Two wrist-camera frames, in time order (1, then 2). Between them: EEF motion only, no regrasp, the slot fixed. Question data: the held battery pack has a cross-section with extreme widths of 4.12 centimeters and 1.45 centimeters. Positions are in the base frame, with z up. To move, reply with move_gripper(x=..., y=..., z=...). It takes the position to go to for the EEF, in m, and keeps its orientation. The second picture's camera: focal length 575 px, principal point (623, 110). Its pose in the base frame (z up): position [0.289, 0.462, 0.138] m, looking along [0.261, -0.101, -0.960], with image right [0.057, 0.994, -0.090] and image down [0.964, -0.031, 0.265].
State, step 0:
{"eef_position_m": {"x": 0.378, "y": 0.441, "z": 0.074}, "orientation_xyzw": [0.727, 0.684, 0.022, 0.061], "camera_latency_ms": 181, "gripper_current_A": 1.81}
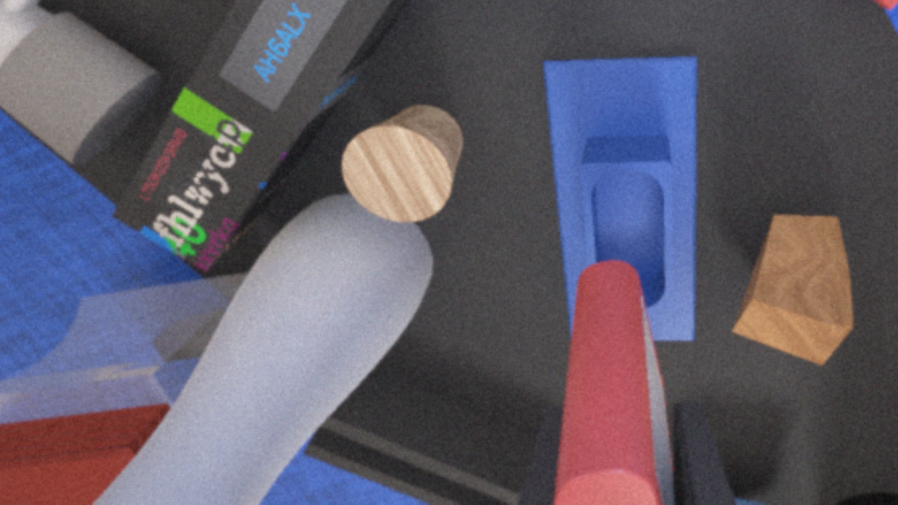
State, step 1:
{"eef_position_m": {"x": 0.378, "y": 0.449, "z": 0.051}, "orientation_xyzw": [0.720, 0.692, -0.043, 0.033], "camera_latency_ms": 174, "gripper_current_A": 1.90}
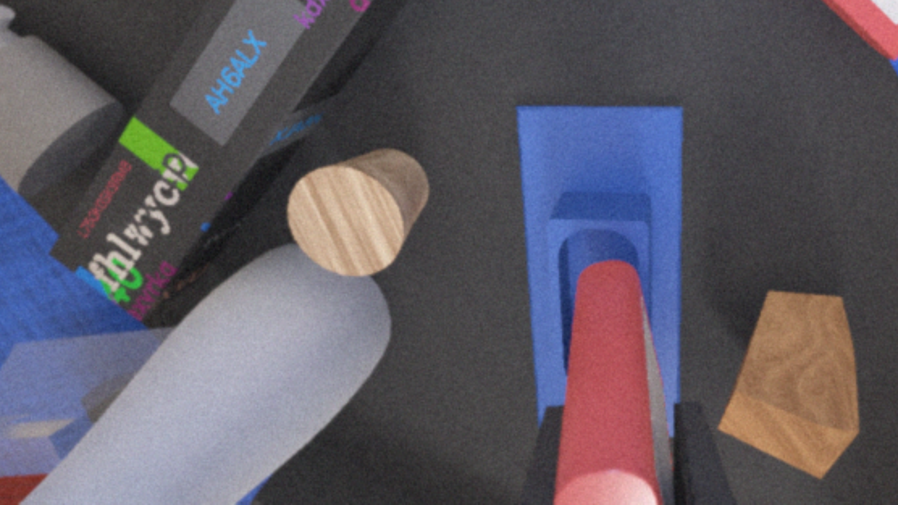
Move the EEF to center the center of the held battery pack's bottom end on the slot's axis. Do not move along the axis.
move_gripper(x=0.373, y=0.444, z=0.051)

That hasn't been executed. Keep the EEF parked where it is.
move_gripper(x=0.378, y=0.449, z=0.051)
